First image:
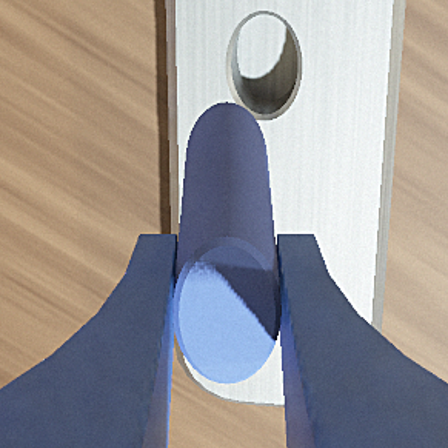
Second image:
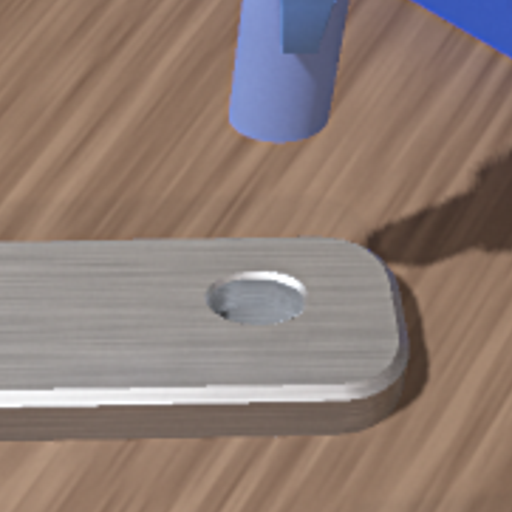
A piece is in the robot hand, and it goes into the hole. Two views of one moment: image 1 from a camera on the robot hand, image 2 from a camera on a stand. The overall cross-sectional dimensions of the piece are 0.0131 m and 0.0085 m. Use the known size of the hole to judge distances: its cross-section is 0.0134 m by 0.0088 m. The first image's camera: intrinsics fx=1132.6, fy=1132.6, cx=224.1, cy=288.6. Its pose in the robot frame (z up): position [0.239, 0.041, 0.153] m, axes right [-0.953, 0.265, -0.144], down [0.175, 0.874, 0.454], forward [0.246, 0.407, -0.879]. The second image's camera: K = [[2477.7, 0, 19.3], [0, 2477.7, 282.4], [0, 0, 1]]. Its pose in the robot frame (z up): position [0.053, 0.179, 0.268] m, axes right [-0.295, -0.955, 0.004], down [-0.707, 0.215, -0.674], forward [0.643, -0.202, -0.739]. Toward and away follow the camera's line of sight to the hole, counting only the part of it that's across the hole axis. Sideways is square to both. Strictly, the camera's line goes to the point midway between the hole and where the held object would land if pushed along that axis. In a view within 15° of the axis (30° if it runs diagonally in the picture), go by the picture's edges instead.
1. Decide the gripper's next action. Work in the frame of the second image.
Swing the piece's rear end 8.2° away from the camera, pivoting on its tip. Then slide it straight in.
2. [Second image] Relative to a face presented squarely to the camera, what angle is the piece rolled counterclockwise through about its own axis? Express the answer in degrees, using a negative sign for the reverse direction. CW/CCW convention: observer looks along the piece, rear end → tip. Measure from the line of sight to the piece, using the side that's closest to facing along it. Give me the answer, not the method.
11.5
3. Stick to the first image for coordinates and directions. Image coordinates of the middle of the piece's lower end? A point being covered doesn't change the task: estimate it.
(226, 161)
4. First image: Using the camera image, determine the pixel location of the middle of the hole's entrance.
(263, 67)
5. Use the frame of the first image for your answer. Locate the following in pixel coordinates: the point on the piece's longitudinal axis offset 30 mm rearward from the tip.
(227, 296)
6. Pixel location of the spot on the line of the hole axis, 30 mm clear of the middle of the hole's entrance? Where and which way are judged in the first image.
(232, 145)
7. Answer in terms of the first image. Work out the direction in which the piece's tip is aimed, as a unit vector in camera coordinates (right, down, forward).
[0.00, -0.46, 0.89]
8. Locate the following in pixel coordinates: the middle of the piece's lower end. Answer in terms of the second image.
(278, 118)
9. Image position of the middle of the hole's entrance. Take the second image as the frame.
(257, 297)
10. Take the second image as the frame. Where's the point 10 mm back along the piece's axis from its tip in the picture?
(285, 70)
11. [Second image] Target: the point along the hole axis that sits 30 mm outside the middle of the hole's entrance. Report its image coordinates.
(274, 145)
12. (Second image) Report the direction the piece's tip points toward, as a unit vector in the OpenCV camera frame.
[-0.01, 0.56, 0.83]
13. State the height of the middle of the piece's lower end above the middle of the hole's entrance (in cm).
3.50 cm
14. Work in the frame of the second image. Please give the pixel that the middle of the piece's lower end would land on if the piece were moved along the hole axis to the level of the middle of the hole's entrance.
(258, 298)
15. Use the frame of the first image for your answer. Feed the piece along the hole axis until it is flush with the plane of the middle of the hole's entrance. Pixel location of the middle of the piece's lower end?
(264, 66)
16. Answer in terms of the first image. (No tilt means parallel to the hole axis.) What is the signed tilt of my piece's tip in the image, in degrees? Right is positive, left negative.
-7.8°
